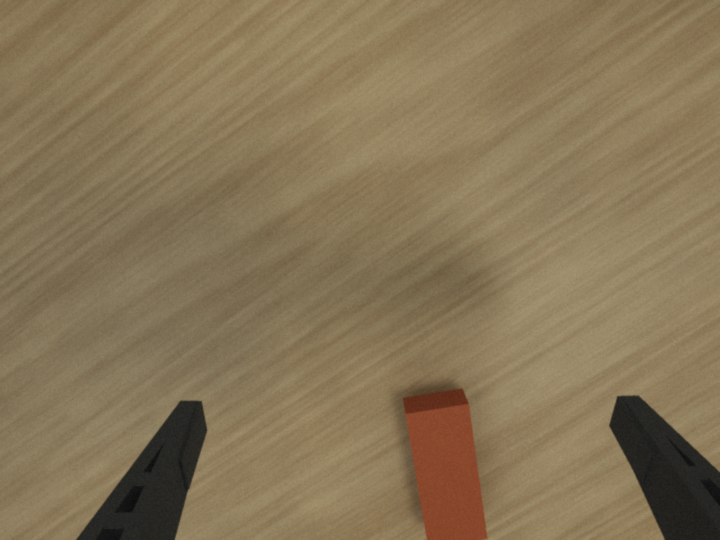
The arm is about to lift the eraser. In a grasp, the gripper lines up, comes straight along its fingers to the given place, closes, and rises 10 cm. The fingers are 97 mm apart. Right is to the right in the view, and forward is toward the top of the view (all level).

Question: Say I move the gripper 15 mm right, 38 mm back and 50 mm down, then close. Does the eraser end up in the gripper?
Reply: Yes.

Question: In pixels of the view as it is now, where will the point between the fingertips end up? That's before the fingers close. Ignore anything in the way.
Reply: [437, 444]
